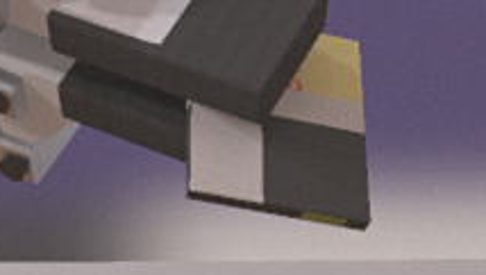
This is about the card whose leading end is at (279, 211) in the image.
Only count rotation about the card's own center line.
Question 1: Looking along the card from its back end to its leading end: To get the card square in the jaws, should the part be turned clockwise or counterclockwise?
clockwise
